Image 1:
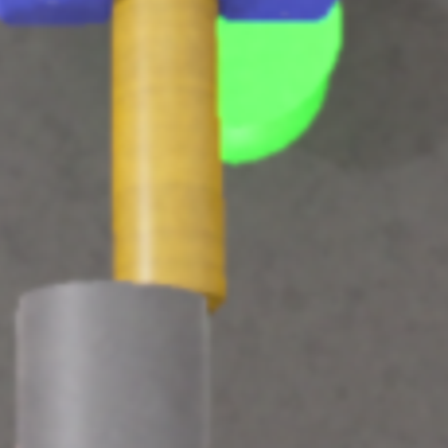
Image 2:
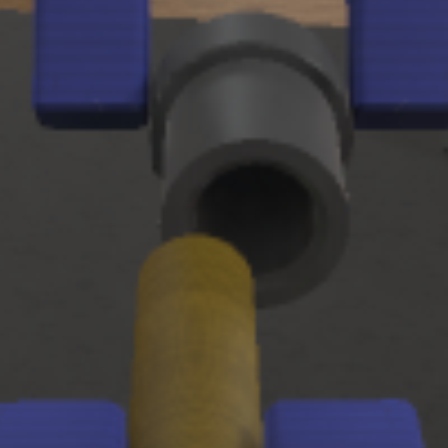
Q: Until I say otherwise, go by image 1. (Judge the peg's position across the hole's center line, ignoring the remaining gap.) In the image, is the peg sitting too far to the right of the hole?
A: Yes
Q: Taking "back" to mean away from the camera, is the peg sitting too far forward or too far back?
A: too far back
